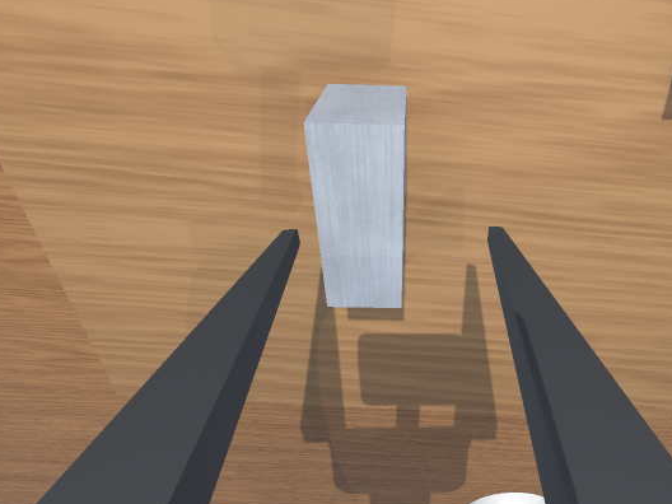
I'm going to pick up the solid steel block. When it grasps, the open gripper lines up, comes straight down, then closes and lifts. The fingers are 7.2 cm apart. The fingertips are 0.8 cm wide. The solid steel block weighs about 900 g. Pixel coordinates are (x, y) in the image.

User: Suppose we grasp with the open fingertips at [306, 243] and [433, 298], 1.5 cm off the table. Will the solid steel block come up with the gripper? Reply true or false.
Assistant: false
